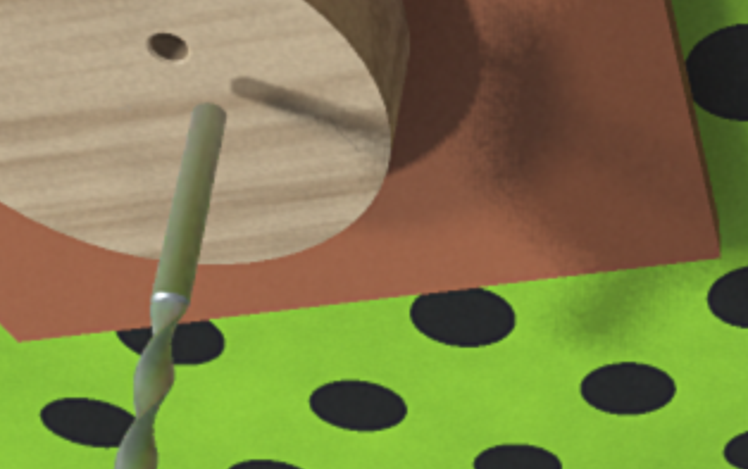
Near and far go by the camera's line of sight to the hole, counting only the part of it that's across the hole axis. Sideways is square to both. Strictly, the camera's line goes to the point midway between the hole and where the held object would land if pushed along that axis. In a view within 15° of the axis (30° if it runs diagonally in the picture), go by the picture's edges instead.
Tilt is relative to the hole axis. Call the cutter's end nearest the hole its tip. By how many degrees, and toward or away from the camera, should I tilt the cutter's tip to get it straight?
1.6 degrees, away from the camera.
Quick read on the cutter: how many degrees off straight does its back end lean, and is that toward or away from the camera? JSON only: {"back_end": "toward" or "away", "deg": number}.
{"back_end": "away", "deg": 1.6}
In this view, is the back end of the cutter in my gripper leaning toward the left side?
No
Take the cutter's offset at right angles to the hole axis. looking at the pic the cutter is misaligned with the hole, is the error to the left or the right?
to the right
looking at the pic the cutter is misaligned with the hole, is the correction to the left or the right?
to the left
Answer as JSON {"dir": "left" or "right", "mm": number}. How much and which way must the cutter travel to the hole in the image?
{"dir": "left", "mm": 7}
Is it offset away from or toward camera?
Away
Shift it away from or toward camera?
Toward
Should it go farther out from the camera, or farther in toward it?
Farther in toward the camera, 2 mm.
